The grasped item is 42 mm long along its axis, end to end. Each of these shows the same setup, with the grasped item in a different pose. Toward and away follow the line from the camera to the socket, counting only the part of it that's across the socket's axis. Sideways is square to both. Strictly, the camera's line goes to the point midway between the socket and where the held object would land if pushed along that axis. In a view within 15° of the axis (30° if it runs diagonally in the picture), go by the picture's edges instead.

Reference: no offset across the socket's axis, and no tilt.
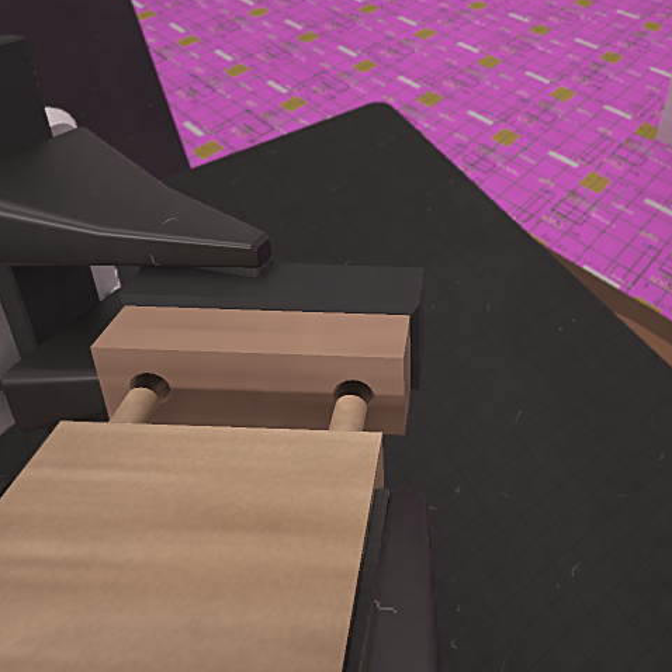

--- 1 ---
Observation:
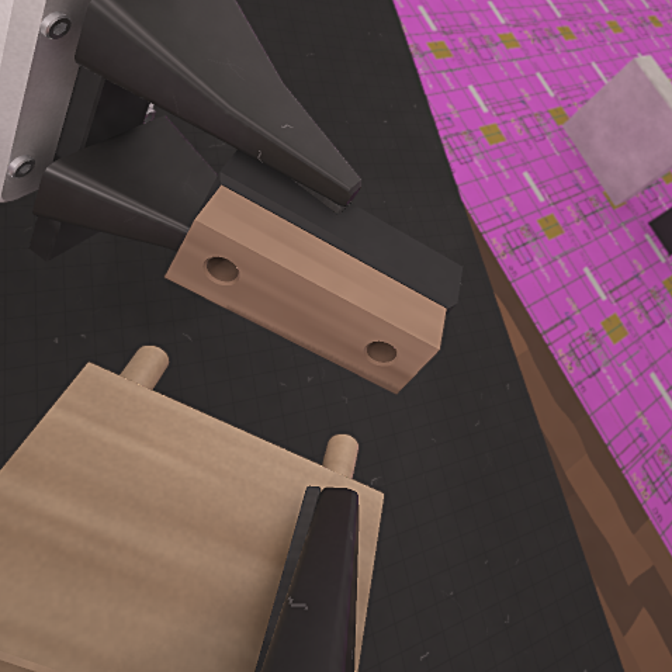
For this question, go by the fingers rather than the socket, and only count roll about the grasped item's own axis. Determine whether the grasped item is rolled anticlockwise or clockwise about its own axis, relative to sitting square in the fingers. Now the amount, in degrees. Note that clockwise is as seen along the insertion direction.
clockwise, 31°
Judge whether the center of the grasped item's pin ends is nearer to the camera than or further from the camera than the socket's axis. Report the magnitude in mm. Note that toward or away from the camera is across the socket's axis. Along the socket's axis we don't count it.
further, 1.7 mm
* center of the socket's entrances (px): [303, 313]
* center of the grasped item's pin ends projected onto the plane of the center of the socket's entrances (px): [290, 315]

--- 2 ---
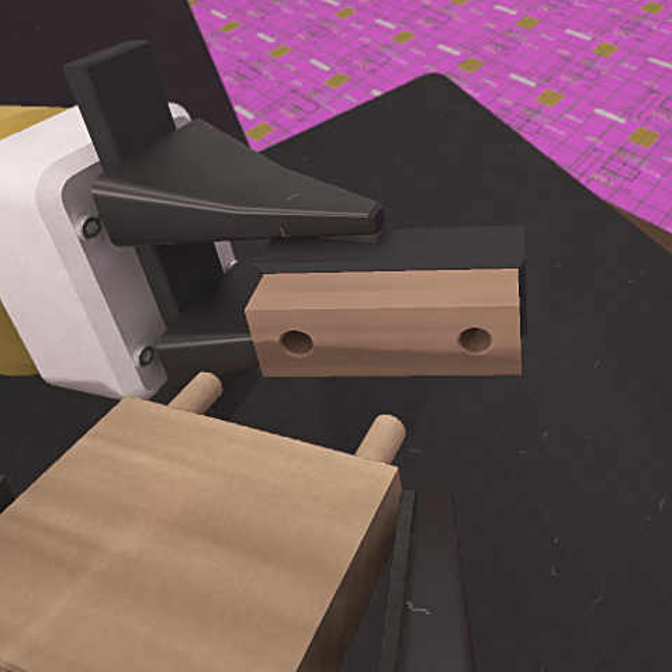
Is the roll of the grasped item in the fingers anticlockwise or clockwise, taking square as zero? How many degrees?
anticlockwise, 6°
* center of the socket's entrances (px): [385, 343]
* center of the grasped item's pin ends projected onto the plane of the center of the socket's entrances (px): [323, 328]

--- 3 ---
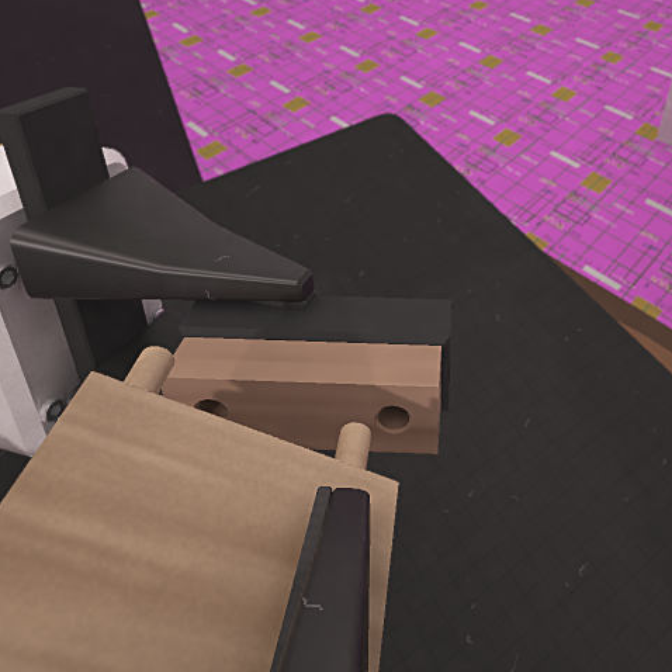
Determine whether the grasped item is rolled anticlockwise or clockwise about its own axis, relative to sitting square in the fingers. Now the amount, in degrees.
clockwise, 28°
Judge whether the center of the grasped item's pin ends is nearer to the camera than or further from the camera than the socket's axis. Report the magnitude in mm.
nearer, 12.2 mm
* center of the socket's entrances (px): [302, 416]
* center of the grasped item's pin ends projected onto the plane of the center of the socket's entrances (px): [278, 354]

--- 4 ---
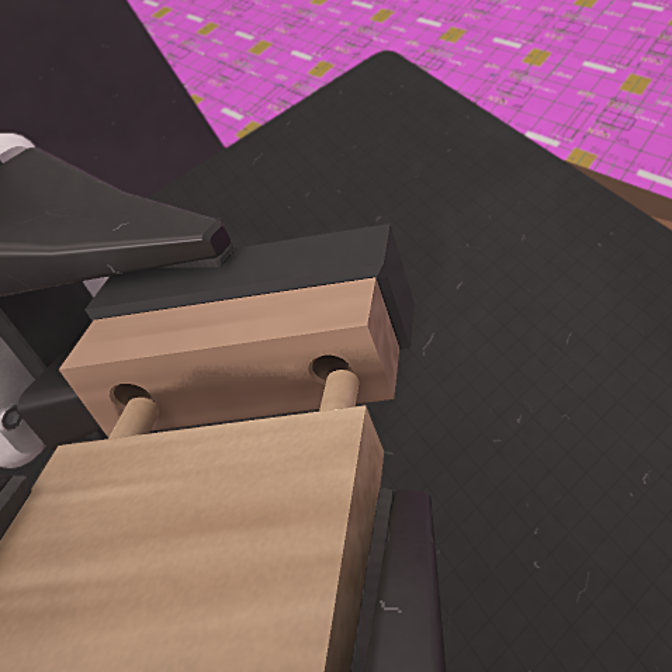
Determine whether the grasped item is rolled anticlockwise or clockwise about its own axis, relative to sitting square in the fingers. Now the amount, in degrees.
anticlockwise, 12°
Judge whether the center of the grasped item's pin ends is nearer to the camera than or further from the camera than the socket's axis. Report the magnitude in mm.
further, 0.6 mm
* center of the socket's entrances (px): [229, 384]
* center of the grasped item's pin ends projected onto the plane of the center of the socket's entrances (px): [243, 391]
